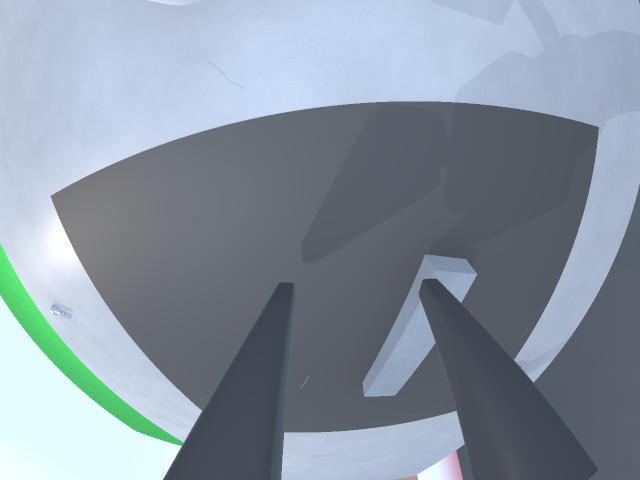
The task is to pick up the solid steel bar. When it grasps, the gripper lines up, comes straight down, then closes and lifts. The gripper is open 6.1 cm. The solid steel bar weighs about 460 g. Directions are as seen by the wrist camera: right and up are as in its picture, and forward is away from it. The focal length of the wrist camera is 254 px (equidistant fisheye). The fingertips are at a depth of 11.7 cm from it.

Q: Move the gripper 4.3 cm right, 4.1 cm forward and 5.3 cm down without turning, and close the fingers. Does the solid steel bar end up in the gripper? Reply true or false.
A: true
